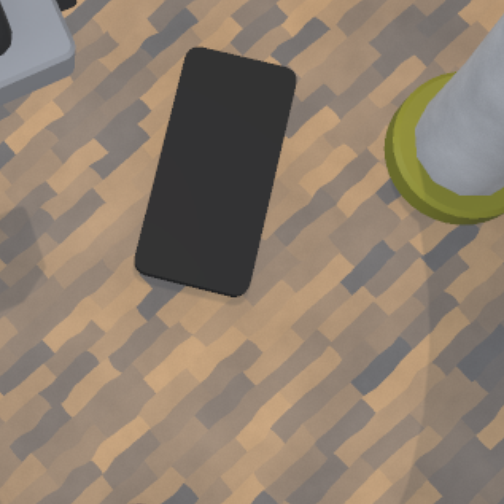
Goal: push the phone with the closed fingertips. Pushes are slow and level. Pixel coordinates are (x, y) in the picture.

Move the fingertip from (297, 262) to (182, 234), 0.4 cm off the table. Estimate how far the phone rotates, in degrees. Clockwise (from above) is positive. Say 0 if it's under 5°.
32

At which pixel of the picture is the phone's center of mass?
(216, 170)

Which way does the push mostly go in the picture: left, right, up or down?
left
